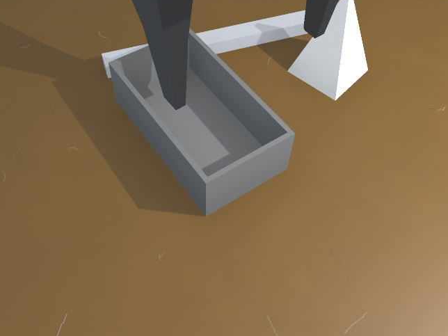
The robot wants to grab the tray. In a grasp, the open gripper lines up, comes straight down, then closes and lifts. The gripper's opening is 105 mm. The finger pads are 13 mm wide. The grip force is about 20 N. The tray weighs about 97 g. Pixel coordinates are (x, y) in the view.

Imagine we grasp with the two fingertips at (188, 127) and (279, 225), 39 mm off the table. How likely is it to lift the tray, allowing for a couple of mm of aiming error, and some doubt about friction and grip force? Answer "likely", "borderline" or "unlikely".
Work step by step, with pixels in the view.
Way in: clear.
The fingers overlap it by 6 mm from their tips.
Width at the pads: 3 mm
Once gripped, the pads press on it head-on.
Weight: about 97 g
Center of mass: (197, 119), 73 mm horizontally from the middle of where it's gripped
The pads can hold that.
Answer: likely
